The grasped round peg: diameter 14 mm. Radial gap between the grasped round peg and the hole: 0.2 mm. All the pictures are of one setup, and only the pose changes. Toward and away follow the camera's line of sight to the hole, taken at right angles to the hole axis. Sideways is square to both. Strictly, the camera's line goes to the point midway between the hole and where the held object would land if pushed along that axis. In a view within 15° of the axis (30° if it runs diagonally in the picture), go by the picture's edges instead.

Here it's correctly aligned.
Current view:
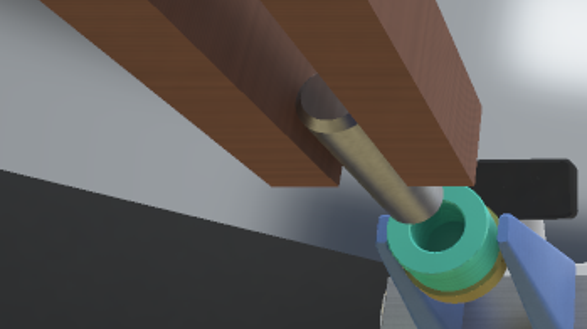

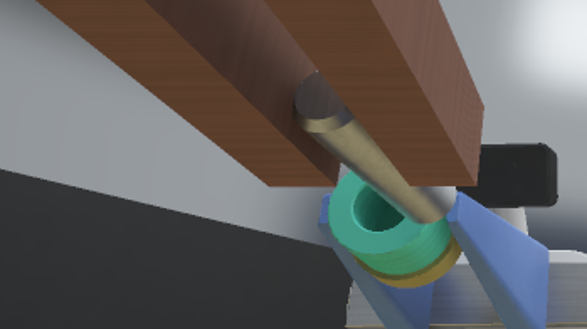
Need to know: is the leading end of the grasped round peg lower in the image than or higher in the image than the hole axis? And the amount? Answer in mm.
Lower, 1.3 mm

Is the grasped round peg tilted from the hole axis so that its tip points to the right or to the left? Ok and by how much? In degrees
Right, 5 degrees

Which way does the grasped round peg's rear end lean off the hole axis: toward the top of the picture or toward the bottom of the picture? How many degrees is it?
0 degrees
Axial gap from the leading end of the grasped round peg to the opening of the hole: 5.9 mm

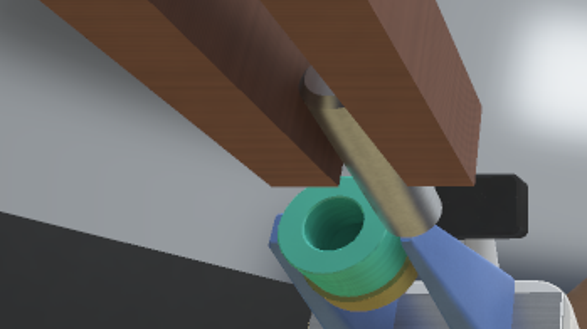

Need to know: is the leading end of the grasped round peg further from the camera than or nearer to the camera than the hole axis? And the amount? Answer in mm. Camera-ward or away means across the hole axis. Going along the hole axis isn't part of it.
Nearer, 15.4 mm

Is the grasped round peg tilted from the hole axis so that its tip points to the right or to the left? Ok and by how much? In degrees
Left, 4 degrees

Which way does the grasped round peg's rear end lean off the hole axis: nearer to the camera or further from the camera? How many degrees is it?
Further, 5 degrees
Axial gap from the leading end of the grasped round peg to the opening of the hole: 5.8 mm

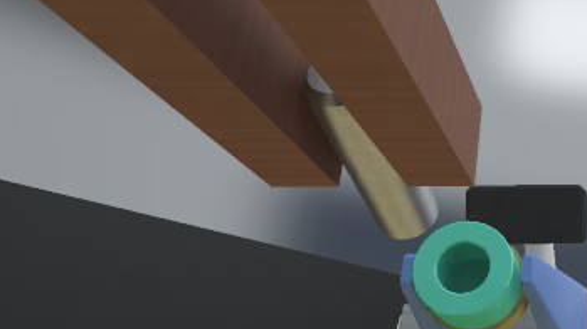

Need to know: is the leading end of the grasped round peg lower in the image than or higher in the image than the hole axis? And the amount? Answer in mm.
Higher, 4.4 mm

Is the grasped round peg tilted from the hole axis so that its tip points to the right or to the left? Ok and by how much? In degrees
0 degrees

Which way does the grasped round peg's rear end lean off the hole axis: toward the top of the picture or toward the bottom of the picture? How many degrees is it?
Up, 12 degrees
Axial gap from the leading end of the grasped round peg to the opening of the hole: 25.2 mm

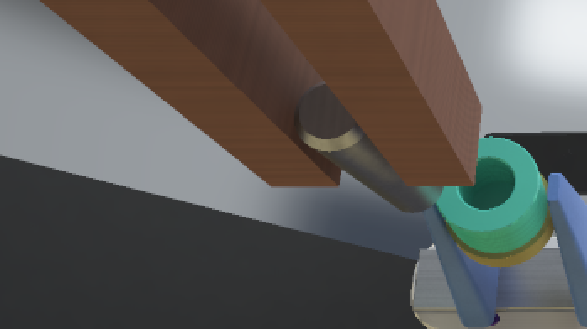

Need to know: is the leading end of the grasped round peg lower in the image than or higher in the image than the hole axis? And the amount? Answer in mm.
Lower, 4.1 mm

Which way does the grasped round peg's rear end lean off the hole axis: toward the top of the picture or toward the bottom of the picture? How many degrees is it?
Down, 8 degrees
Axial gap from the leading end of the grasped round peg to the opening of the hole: 6.9 mm

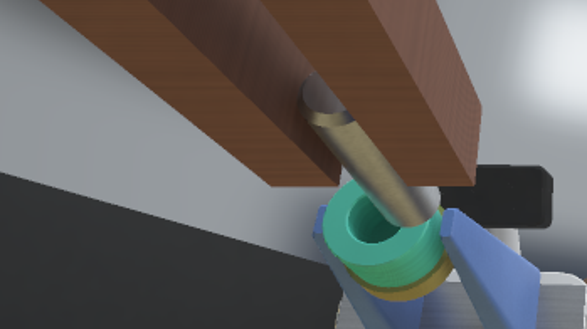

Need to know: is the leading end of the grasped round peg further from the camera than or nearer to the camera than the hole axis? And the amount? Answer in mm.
Nearer, 8.5 mm

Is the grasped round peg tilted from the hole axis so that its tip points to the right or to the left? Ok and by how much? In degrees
Left, 1 degree
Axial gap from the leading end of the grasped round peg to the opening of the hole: 9.2 mm
